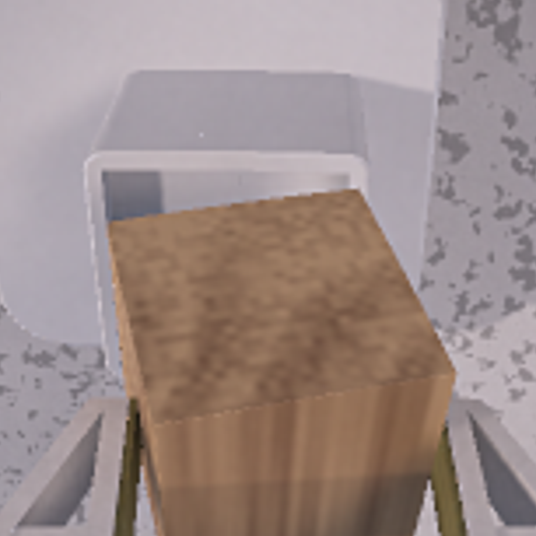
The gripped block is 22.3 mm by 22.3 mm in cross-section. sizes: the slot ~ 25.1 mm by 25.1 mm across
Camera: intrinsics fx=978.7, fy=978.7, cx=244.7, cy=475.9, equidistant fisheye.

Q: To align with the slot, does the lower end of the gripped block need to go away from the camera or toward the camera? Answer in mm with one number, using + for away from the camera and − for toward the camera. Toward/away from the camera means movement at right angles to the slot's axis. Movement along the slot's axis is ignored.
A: 5.5
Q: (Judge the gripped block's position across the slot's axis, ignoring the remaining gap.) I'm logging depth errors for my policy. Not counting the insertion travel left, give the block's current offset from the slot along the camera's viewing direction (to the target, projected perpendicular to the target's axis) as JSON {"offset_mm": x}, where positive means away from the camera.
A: {"offset_mm": -5.5}
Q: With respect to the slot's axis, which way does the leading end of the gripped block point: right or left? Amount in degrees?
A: left, 18°
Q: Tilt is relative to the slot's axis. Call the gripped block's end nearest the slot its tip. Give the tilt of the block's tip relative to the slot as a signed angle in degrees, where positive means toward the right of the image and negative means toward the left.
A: -18°
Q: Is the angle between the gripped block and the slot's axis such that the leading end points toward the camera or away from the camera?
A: toward
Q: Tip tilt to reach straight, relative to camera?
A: 7° away from the camera.
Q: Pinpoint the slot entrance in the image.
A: (227, 275)
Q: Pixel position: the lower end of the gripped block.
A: (234, 298)
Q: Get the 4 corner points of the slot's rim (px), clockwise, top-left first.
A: (101, 170), (351, 173), (339, 371), (121, 365)
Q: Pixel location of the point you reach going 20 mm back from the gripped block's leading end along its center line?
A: (291, 462)
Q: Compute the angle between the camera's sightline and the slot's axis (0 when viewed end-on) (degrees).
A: 32°
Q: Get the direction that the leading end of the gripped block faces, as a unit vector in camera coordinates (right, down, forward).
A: [-0.24, -0.78, 0.58]
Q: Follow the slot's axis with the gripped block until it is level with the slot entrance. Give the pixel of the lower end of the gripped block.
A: (242, 232)
